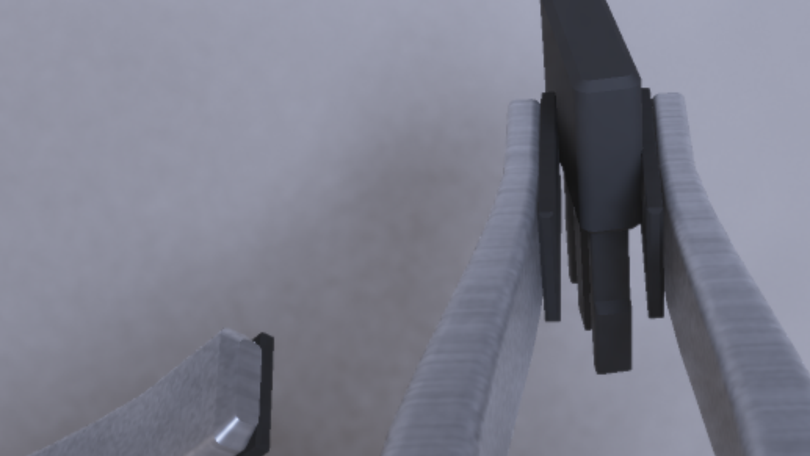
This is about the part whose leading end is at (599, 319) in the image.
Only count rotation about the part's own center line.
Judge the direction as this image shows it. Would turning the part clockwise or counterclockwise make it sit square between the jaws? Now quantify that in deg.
clockwise, 9 deg
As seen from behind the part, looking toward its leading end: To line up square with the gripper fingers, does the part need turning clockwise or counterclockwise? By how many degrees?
clockwise, 9 deg
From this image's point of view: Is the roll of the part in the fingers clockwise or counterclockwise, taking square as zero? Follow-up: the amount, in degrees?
counterclockwise, 9 deg
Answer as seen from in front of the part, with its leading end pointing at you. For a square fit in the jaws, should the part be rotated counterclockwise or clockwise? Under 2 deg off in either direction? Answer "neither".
counterclockwise
